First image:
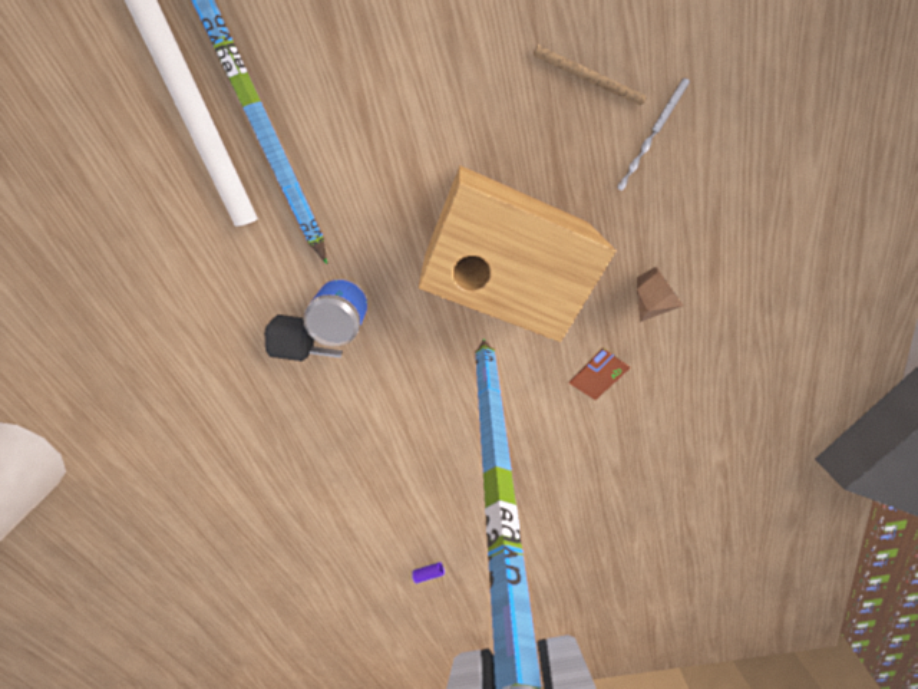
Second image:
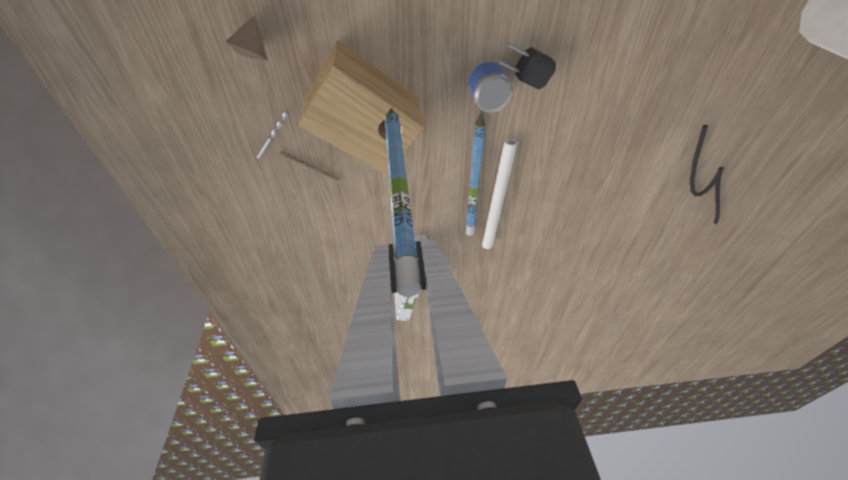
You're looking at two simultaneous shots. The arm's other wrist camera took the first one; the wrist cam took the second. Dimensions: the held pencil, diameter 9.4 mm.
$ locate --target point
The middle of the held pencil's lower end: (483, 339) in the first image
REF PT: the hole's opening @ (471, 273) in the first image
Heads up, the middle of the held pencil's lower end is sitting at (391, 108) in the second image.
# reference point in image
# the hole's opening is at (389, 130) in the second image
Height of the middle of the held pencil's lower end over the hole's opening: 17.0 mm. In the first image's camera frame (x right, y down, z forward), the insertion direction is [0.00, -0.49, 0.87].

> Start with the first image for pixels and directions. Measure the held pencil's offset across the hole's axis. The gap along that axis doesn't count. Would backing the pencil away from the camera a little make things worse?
Yes
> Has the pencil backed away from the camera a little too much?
Yes
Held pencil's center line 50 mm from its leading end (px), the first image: (490, 409)
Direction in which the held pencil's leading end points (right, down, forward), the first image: [0.00, -0.49, 0.87]
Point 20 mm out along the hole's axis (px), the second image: (391, 144)
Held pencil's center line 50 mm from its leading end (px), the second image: (395, 150)
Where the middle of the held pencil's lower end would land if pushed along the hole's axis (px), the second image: (389, 96)
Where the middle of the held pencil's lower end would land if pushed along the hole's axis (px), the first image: (482, 322)
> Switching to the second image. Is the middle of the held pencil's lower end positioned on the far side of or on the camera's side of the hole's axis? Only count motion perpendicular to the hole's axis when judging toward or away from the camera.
Camera's side
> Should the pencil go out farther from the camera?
Yes
